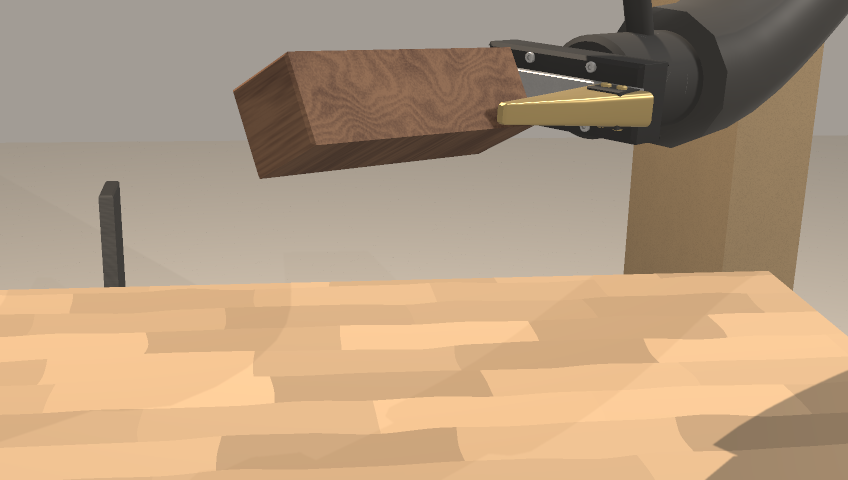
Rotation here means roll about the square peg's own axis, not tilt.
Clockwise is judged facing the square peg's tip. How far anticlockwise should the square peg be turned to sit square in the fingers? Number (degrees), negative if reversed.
-31
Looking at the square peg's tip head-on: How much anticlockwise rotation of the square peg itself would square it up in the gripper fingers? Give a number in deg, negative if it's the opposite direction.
-31
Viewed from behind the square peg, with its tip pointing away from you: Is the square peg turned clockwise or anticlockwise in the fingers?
Clockwise
